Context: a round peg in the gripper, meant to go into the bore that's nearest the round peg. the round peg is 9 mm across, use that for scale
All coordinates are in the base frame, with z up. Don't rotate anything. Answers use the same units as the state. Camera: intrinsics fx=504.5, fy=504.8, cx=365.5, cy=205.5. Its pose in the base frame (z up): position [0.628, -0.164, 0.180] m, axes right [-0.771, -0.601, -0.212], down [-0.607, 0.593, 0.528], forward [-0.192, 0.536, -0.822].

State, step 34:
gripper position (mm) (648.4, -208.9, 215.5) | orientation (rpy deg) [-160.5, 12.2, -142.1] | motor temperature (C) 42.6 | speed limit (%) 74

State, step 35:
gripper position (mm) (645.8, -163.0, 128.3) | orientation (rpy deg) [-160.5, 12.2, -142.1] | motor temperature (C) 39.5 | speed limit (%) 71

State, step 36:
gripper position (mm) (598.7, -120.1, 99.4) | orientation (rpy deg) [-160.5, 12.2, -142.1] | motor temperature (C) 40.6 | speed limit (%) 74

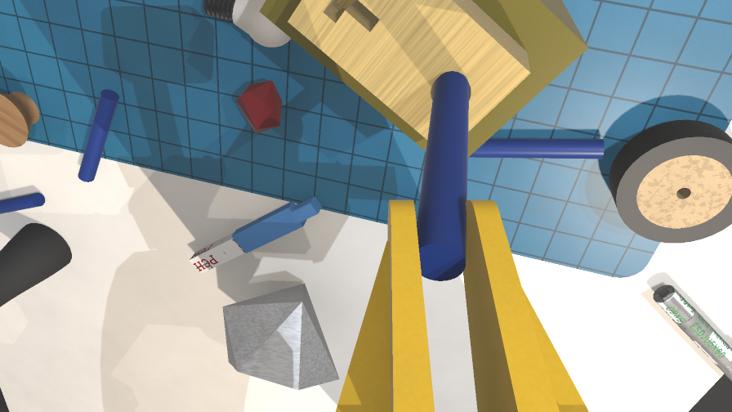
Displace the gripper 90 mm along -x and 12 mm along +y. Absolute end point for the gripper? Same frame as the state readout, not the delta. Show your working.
Now at (598.7, -120.1, 99.4)
Move by (-90.0, 12.0, 0.0)
x: 598.7 - 90.0 = 508.7
y: -120.1 + 12.0 = -108.1
z: 99.4 + 0.0 = 99.4
Answer: (508.7, -108.1, 99.4)
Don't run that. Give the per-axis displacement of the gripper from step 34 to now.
(-49.7, 88.8, -116.1)
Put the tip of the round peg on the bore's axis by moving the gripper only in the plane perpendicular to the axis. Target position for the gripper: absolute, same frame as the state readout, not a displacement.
(597.7, -118.6, 99.4)
